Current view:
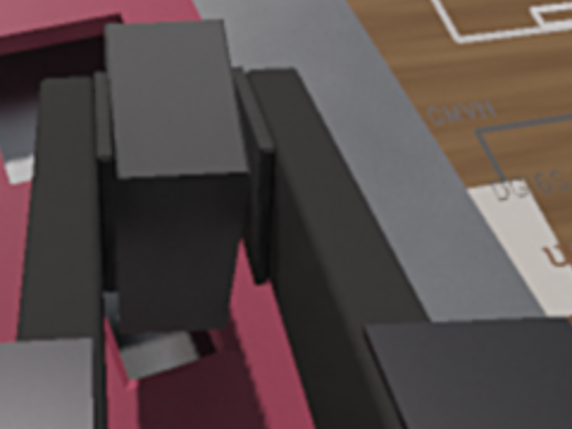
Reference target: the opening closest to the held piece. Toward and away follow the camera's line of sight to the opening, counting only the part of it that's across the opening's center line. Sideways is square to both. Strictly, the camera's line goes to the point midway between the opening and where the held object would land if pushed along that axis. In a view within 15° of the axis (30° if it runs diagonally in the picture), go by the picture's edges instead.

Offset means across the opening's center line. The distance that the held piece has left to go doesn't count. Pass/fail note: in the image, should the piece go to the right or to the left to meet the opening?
To the left

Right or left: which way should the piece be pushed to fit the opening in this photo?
It should be pushed to the left.

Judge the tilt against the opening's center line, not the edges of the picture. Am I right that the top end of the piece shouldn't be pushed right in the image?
No

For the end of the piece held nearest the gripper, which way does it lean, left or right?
left

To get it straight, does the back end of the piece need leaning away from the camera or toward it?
Toward the camera

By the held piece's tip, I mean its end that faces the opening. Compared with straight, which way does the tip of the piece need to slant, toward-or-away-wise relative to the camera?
Away from the camera

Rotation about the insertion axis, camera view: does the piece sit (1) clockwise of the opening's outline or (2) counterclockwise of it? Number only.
1

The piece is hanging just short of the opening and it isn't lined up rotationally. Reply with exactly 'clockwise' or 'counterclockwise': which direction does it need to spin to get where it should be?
counterclockwise

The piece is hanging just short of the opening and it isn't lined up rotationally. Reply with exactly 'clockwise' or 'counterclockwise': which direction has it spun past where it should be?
clockwise
